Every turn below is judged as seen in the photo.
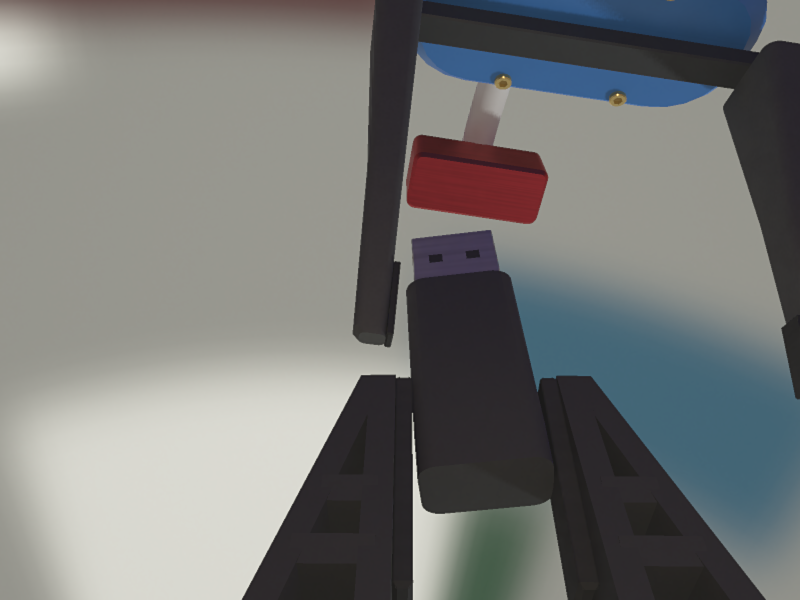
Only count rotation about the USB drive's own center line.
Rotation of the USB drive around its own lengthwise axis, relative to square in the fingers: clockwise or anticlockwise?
Anticlockwise
